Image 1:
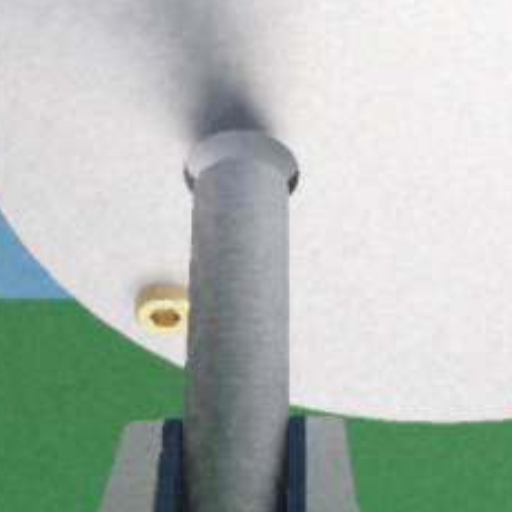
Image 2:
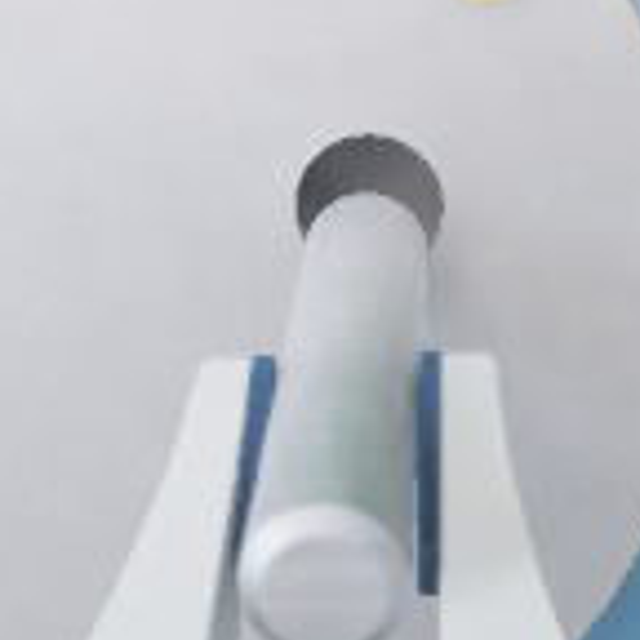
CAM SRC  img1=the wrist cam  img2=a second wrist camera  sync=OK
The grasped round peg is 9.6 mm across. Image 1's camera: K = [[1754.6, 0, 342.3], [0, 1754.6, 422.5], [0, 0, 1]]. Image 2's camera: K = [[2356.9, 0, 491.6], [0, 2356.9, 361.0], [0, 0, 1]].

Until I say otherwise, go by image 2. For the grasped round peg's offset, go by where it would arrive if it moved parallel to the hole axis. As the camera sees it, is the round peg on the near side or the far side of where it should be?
the far side
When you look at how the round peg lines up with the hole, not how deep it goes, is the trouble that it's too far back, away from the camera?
Yes
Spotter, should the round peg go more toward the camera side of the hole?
Yes
